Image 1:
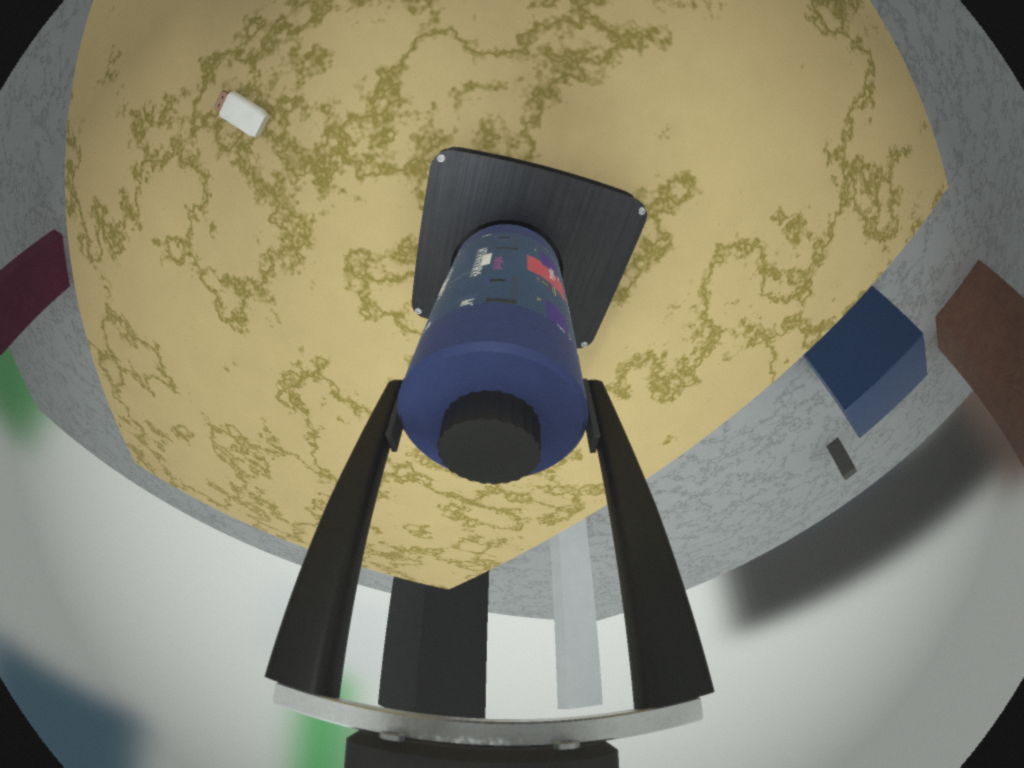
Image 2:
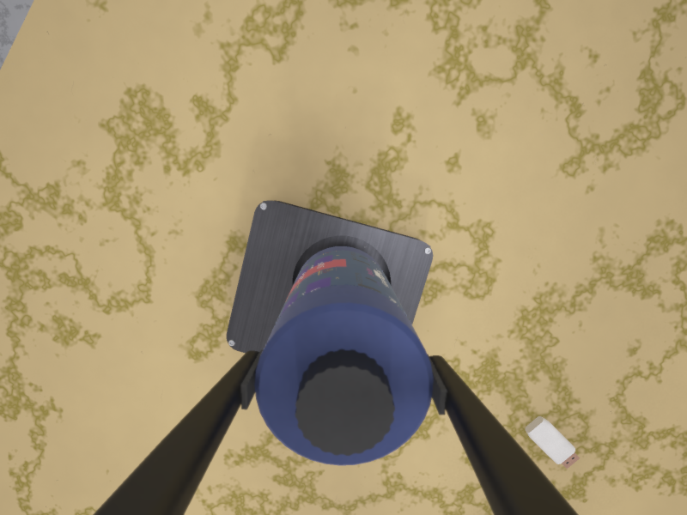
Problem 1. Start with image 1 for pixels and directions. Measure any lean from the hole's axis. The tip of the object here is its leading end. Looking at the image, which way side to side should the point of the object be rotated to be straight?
Left
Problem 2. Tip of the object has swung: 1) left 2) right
2
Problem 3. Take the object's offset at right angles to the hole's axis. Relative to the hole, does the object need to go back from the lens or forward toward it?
Back from the lens, 2.8 mm.
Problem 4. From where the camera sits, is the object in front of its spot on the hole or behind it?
in front
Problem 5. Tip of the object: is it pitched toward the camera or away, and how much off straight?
Away, 2°
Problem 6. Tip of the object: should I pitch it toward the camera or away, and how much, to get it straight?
Toward, 2°
